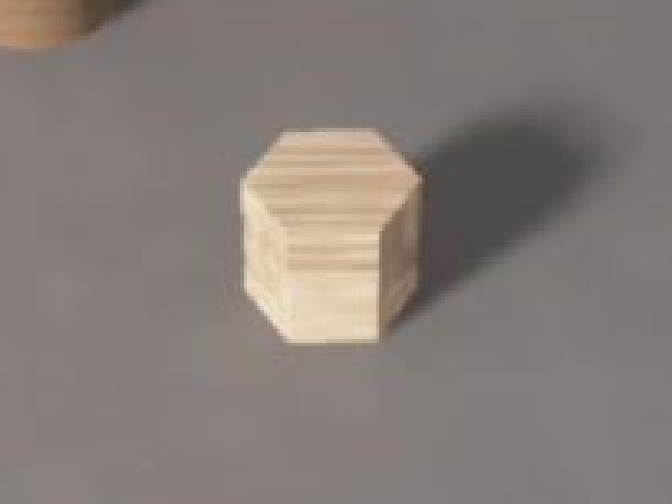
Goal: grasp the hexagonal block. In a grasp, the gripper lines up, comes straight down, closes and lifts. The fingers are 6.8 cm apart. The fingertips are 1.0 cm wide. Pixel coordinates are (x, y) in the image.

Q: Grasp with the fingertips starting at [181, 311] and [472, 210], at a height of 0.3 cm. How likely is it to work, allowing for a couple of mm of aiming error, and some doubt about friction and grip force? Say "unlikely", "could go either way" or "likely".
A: likely
